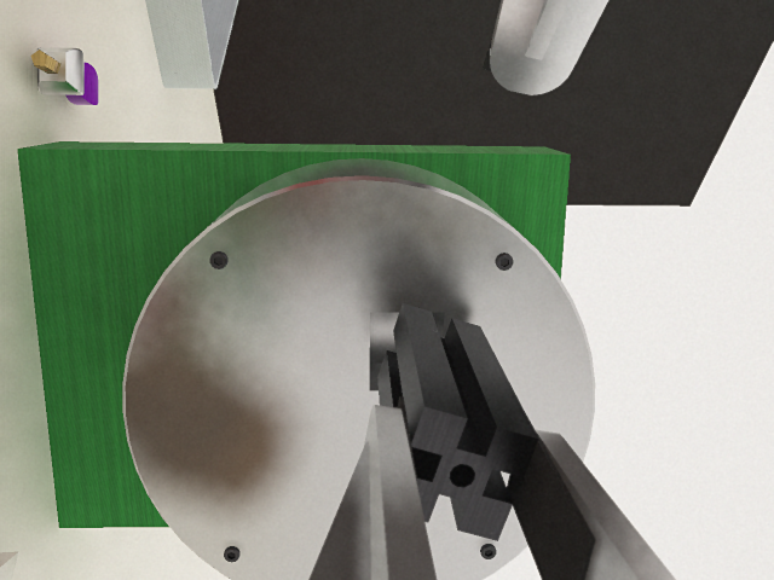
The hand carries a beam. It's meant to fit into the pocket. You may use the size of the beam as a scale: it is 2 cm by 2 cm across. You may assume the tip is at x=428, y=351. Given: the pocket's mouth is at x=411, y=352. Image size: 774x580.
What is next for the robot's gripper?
Twist the beam 17 degrees anticlockwise, as seen from its tail end. Shift the beam 4.2 mm to the left and 1.3 mm away from the viewer. Then slide it straight in.
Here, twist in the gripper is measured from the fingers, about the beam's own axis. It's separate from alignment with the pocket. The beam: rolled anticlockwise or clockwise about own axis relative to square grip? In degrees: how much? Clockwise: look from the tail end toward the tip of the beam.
7 degrees clockwise
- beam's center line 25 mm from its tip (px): x=439, y=391
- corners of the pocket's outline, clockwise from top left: x=370, y=312, x=454, y=312, x=451, y=390, x=369, y=390
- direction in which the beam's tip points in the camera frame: [-0.04, -0.25, 0.97]
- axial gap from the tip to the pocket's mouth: 6.2 mm
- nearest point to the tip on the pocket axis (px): x=412, y=360
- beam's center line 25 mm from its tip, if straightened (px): x=439, y=391
